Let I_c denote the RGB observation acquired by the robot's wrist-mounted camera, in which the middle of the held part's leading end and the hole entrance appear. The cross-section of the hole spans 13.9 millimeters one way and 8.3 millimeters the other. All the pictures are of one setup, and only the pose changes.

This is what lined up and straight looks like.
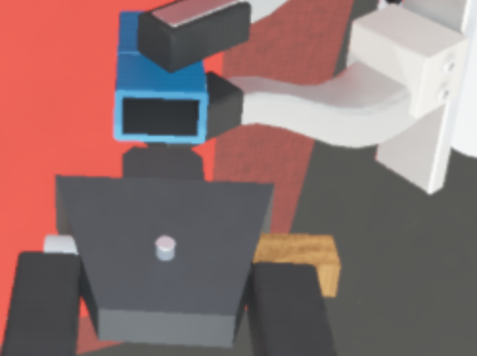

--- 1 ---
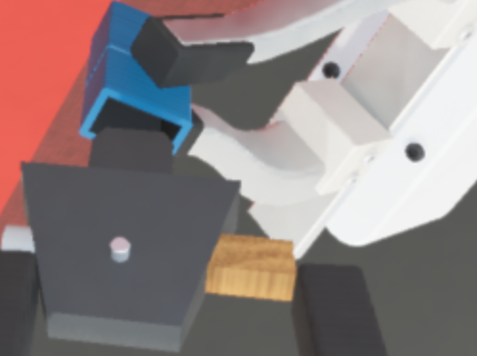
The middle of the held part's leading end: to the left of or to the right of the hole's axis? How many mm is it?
0.0 mm

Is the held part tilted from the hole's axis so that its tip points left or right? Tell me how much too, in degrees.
Right, 3°

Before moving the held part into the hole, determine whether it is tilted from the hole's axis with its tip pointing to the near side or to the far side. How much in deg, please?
Near side, 7°

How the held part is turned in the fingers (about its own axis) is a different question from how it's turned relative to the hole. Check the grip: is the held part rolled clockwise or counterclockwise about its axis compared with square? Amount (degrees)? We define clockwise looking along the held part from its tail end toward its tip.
0°
